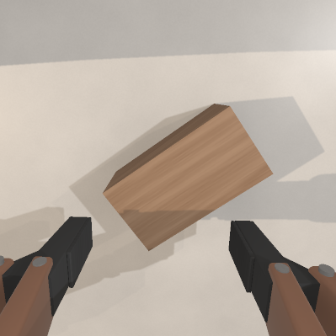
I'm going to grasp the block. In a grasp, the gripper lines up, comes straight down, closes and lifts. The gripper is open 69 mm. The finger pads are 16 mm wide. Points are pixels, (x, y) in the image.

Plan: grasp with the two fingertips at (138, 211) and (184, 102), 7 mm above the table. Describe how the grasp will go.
A finger hits the block on the way in.
